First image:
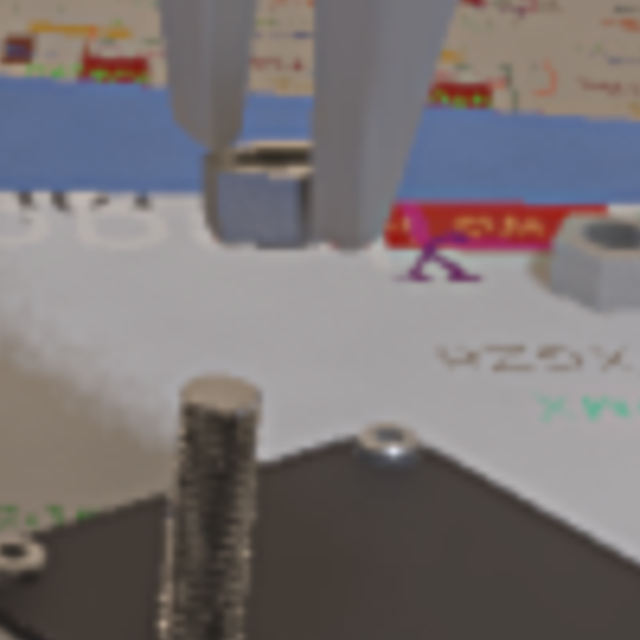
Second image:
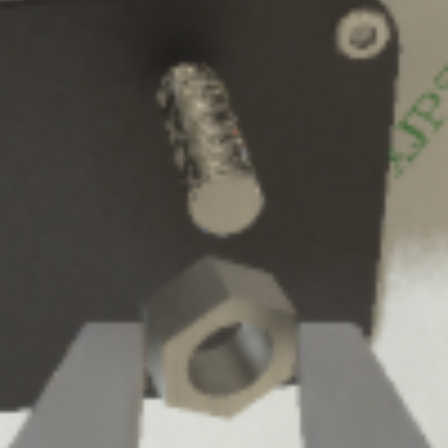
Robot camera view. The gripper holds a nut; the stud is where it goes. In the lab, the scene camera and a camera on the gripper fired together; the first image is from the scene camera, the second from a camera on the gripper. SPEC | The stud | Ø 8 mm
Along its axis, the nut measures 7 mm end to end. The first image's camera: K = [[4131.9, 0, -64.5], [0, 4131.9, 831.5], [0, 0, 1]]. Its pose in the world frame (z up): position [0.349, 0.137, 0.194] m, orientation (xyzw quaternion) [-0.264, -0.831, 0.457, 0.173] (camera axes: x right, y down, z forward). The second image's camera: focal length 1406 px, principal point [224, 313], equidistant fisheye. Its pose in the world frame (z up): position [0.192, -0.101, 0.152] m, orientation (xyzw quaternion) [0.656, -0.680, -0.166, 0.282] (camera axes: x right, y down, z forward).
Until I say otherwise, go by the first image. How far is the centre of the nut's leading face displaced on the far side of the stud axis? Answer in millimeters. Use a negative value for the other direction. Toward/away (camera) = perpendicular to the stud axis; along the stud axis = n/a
-3.0
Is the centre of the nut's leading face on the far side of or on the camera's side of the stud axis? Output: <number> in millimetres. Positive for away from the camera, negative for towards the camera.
-3.0
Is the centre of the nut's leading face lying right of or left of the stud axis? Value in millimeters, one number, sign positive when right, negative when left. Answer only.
4.1
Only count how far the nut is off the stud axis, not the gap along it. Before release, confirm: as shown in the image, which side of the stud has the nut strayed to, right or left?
Right
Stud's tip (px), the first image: [221, 391]
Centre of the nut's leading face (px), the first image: [281, 231]
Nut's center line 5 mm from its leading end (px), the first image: [280, 177]
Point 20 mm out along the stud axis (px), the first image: [239, 191]
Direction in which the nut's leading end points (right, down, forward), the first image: [0.05, 0.93, 0.38]
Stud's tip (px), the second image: [226, 205]
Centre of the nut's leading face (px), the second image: [205, 316]
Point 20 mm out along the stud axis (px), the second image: [262, 318]
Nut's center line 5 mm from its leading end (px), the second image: [224, 348]
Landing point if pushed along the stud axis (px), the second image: [179, 216]
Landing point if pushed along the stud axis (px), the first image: [264, 409]
